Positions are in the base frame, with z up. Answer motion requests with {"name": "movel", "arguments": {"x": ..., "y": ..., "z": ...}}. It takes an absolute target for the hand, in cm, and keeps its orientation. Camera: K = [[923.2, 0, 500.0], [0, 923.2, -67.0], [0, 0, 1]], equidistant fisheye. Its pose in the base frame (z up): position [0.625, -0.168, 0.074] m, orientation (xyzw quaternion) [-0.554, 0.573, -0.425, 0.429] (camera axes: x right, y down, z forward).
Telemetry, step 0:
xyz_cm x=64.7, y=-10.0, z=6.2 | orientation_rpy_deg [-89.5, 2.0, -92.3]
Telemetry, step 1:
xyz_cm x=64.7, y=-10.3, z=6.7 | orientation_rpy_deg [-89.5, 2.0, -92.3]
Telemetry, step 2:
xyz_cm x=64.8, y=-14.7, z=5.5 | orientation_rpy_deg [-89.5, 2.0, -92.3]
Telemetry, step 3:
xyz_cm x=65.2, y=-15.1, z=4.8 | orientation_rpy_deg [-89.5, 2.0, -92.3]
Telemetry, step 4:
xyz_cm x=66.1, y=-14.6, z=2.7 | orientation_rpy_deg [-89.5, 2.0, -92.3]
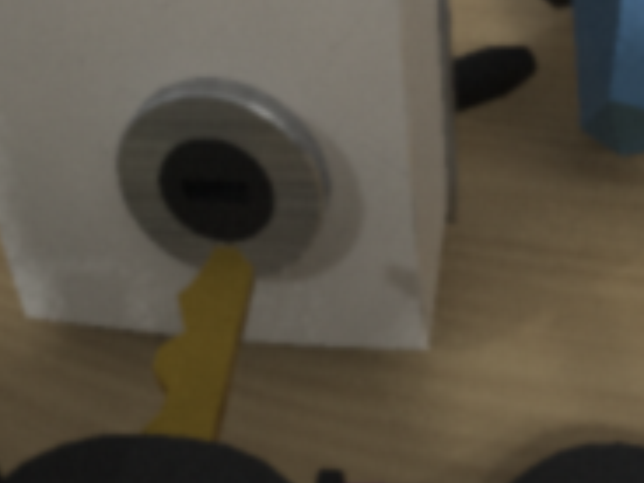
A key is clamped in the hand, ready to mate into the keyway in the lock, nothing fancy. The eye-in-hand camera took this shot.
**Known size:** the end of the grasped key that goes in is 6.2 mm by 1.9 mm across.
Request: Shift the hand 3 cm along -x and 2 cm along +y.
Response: {"name": "movel", "arguments": {"x": 63.1, "y": -12.6, "z": 2.7}}
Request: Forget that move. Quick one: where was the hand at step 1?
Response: x=64.7, y=-10.3, z=6.7
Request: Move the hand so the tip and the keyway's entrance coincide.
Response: {"name": "movel", "arguments": {"x": 67.0, "y": -14.3, "z": 2.9}}
